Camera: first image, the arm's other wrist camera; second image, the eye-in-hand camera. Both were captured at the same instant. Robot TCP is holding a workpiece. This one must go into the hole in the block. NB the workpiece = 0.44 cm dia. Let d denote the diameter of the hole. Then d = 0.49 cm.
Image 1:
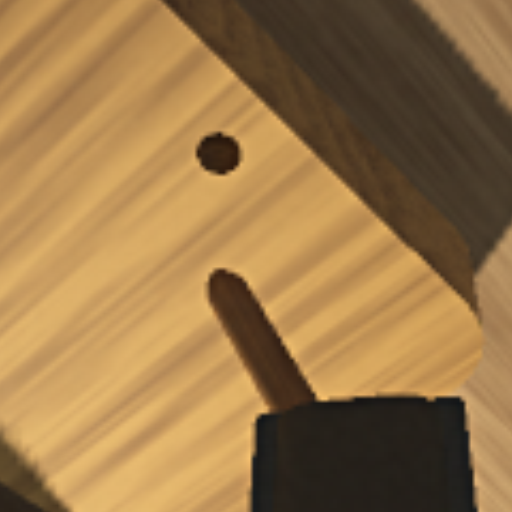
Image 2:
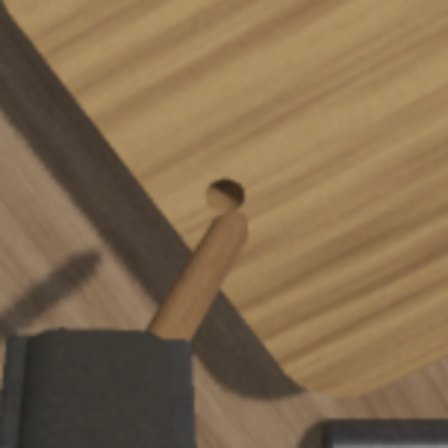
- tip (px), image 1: (219, 279)
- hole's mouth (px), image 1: (219, 153)
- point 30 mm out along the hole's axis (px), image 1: (202, 320)
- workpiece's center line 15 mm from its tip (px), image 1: (265, 357)
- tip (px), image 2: (236, 219)
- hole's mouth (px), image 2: (225, 195)
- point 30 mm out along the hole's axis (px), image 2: (235, 349)
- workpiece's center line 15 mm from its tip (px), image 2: (192, 293)
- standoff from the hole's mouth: 15 mm
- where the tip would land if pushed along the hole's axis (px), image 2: (231, 152)
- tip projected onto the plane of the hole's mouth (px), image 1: (225, 204)
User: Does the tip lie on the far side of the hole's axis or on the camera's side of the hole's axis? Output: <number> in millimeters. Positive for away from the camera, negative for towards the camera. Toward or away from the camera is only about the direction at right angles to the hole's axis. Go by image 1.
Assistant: 6
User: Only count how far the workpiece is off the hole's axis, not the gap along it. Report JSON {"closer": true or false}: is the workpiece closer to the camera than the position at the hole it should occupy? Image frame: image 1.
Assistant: {"closer": false}
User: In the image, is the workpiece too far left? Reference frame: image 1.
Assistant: No
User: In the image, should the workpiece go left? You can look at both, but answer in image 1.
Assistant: Yes
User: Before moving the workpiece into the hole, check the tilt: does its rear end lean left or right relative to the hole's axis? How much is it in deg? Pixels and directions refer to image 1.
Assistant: 19.4 degrees right
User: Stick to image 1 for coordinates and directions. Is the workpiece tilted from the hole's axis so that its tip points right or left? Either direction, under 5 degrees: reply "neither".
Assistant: left
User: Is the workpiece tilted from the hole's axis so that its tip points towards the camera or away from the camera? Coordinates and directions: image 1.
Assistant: away
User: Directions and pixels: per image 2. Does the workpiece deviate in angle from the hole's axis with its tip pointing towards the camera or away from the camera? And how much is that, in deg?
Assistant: 2.2 degrees away
